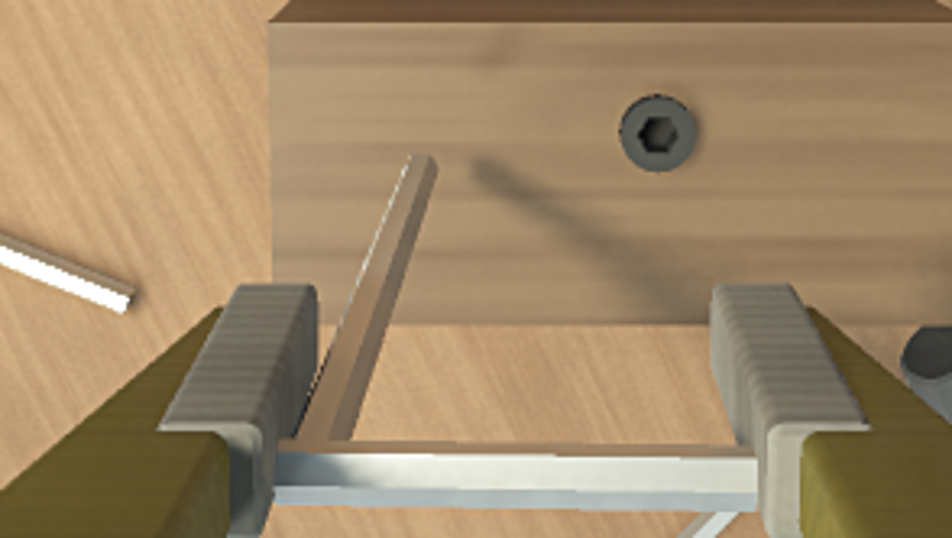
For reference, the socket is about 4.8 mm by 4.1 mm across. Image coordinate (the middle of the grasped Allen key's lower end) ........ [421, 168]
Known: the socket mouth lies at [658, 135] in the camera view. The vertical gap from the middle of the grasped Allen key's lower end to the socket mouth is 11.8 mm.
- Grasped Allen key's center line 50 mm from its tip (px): [366, 318]
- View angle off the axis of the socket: 13.5°
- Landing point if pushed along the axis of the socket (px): [427, 144]
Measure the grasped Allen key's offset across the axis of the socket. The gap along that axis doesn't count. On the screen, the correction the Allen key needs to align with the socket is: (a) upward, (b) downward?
(a) upward
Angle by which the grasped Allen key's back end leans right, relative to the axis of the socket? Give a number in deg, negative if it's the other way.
-1.8
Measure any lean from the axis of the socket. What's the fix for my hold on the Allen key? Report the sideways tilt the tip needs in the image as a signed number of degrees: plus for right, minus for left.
-1.8°
